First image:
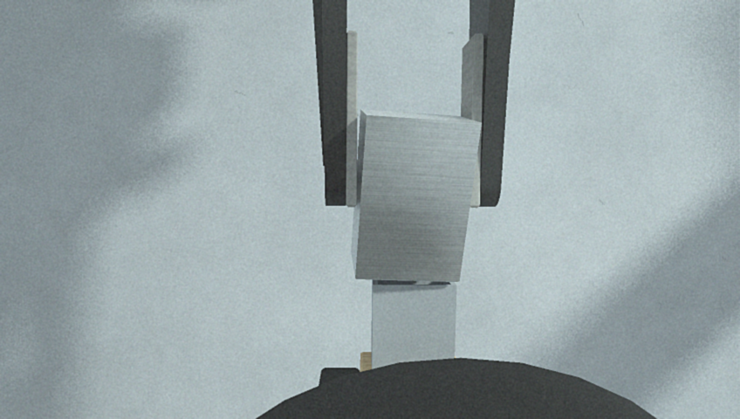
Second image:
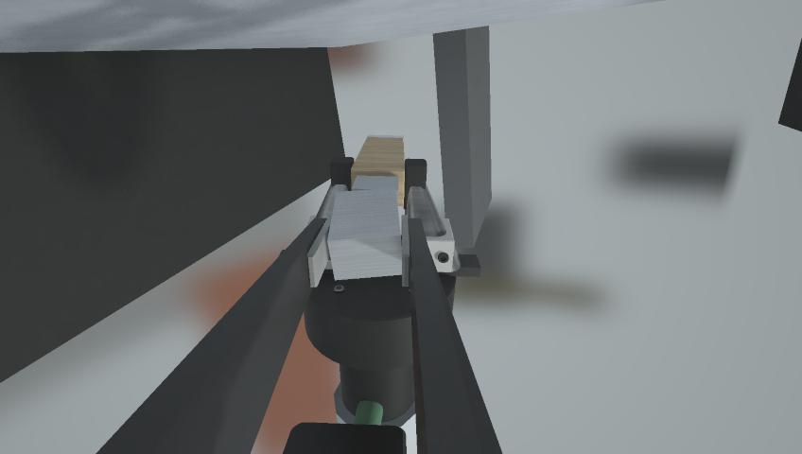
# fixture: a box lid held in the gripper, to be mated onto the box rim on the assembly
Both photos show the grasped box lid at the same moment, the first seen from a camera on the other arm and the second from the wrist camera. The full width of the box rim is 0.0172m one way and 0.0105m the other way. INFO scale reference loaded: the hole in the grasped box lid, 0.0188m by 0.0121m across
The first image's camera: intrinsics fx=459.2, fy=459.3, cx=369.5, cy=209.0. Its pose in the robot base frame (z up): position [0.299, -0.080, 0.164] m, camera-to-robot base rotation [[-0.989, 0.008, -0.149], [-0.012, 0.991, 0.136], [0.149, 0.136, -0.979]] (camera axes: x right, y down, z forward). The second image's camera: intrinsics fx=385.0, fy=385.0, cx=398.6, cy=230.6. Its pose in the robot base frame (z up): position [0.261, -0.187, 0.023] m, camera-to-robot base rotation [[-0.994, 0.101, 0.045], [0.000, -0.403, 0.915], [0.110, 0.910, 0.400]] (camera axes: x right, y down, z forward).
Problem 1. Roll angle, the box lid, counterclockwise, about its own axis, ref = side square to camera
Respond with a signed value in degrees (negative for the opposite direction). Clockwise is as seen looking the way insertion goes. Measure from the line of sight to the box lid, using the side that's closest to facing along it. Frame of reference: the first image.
12
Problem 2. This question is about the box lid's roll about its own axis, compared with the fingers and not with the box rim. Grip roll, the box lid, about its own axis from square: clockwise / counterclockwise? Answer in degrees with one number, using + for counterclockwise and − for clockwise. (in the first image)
3
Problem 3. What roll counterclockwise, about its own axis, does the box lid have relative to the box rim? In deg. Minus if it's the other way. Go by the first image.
5
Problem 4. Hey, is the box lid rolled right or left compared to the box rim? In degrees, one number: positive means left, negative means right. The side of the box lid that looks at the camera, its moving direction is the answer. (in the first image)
-5
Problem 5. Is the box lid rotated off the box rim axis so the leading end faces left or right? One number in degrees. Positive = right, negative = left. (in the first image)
-5
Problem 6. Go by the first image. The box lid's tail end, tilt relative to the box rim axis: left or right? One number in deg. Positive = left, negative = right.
-5
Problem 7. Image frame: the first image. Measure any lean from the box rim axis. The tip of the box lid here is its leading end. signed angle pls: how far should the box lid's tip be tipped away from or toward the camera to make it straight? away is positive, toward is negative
-9°
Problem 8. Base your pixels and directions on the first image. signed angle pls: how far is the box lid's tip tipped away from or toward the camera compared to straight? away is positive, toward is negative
+9°
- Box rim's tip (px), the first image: (412, 278)
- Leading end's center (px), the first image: (401, 266)
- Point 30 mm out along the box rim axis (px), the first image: (414, 138)
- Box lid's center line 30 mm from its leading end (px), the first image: (416, 125)
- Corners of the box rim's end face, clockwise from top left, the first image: (371, 272), (447, 272), (456, 285), (372, 285)
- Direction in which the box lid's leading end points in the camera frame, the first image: [-0.07, 0.96, 0.27]
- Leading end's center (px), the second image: (368, 207)
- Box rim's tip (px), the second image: (374, 203)
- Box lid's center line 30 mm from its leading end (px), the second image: (366, 254)
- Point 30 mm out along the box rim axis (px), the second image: (368, 234)
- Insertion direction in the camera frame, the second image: [0.00, -0.38, 0.92]
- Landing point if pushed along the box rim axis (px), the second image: (368, 204)
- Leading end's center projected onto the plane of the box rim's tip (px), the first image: (401, 279)
